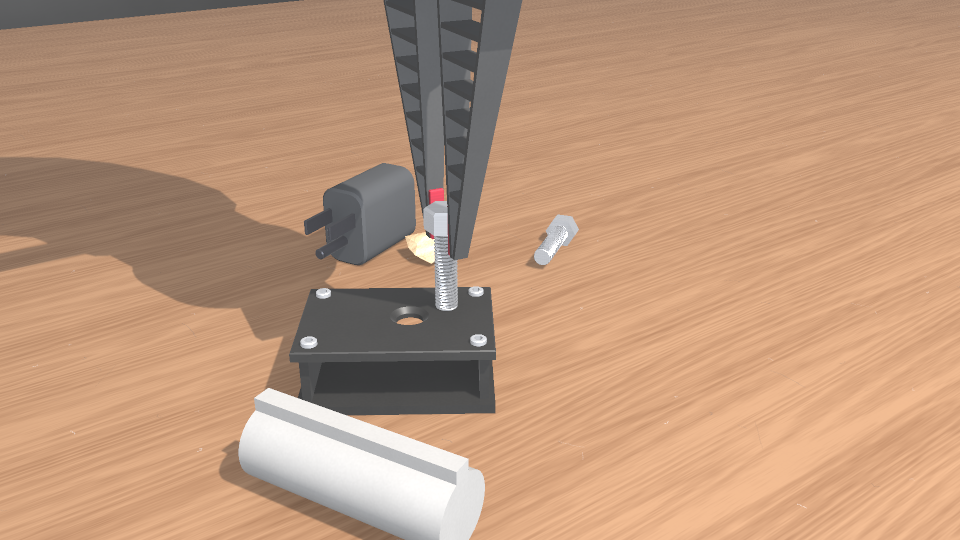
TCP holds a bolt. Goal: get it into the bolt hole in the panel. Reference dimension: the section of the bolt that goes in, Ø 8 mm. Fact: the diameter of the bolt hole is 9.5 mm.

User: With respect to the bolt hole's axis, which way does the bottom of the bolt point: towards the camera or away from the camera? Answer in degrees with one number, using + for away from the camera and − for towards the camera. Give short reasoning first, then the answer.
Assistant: Bottom at x=446, y=306
30 mm back along its center line: x=445, y=226
If it were straight, that would be at x=445, y=226
The difference has a component of 0.0 px towards the camera
At about 1.15 px/mm, that's 0.0 / 1.15 = 0.0 mm
Its rear end leans asin(0.0 / 30) = 0° that way
So: 0

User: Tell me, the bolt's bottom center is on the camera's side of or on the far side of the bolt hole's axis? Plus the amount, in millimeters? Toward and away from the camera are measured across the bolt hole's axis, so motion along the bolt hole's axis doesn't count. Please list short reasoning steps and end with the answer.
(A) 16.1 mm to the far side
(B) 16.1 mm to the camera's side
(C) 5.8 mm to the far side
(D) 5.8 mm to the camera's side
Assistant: Bottom at x=446, y=306, bolt hole at x=409, y=315
Gap along the axis ≈ 0.2 mm
Pushed straight in, it lands at x=446, y=306
Its miss has a component of 7.9 px away from the camera
Scale that way ≈ 1.36 px/mm
Offset = 7.9 / 1.36 = 5.8 mm
So: C

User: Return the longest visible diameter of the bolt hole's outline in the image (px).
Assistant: 28 px

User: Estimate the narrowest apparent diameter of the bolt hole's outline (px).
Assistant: 13 px

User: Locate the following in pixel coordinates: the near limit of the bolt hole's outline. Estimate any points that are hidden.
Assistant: x=409, y=322

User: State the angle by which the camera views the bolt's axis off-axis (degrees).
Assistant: 62 degrees

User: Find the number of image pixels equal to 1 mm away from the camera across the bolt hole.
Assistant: 1.4

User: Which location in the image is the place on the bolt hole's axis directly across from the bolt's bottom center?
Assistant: x=409, y=315
